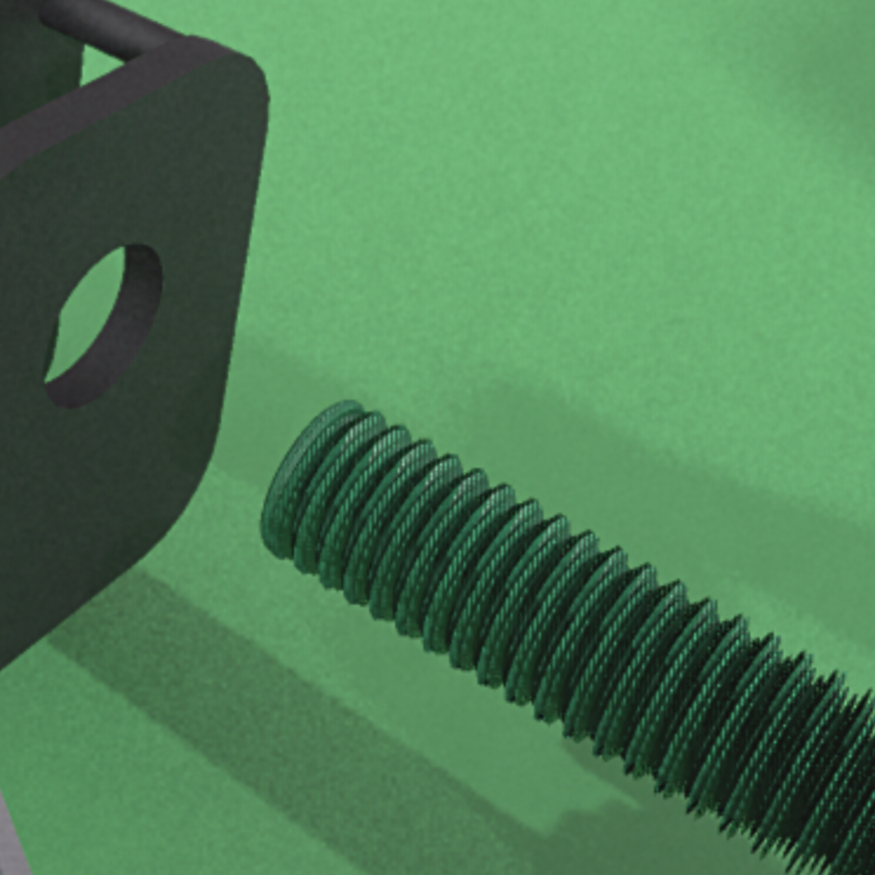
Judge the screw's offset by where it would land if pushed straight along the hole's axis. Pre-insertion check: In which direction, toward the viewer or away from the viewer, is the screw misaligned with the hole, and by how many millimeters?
Away from the viewer, 4 mm
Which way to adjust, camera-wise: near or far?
Near.
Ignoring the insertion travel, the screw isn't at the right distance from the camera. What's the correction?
Bring it closer to the camera.
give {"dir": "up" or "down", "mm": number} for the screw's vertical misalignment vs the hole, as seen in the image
{"dir": "down", "mm": 2}
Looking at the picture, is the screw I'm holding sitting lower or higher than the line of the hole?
lower
